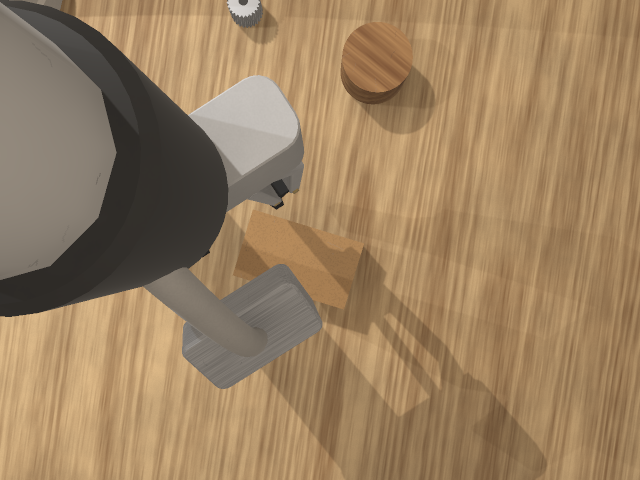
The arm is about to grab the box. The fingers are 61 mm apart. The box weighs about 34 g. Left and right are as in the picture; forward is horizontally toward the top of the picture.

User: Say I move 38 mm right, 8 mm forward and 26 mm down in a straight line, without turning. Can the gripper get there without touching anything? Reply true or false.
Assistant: false
